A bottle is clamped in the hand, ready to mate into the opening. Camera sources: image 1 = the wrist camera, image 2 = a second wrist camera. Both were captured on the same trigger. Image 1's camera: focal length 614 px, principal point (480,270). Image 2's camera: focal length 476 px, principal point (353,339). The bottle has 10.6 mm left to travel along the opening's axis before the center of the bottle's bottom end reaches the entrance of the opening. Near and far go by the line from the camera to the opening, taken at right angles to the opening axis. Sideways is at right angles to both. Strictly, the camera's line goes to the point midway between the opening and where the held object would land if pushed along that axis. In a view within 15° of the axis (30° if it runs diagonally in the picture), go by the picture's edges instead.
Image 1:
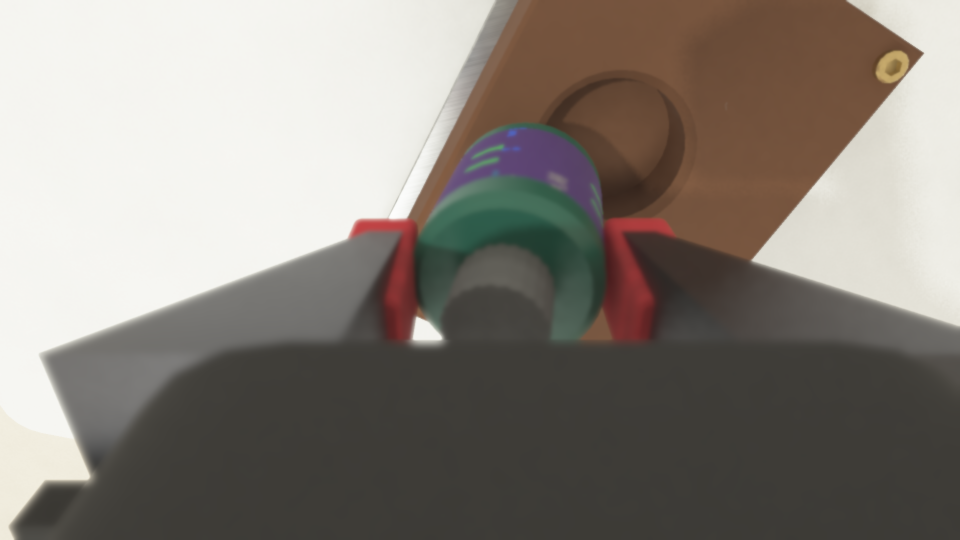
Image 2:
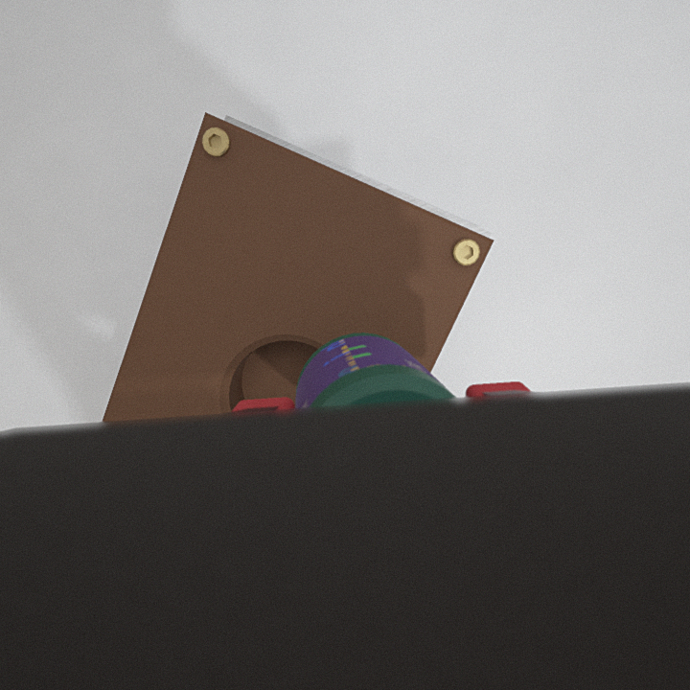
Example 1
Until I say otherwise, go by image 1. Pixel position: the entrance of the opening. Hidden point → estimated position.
(613,155)
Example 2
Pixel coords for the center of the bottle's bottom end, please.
(526,192)
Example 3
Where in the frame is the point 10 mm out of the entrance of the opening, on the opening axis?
(622,170)
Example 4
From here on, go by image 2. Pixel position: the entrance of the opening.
(287,402)
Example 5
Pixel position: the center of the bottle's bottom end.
(359,393)
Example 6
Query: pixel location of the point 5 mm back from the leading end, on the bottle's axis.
(362,399)
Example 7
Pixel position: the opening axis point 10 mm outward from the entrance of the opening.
(281,415)
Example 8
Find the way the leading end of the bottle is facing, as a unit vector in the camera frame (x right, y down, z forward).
[-0.12, -0.19, 0.97]
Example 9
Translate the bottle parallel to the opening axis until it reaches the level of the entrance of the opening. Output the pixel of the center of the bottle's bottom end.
(359,380)
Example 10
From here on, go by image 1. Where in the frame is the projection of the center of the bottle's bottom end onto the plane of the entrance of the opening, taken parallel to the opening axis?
(523,174)
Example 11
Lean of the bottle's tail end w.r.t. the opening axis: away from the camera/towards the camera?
towards
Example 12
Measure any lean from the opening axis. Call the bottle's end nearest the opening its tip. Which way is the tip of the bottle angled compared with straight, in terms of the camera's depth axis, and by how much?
Away from the camera, 3.6°
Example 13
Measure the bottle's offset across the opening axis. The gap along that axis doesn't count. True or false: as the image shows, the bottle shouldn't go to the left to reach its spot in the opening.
True
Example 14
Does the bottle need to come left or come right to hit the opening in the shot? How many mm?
Right, 19.8 mm
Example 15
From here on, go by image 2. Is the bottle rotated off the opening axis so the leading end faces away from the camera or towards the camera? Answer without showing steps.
away
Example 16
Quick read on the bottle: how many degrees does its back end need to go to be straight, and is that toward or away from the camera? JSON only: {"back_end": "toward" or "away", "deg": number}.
{"back_end": "away", "deg": 3.0}
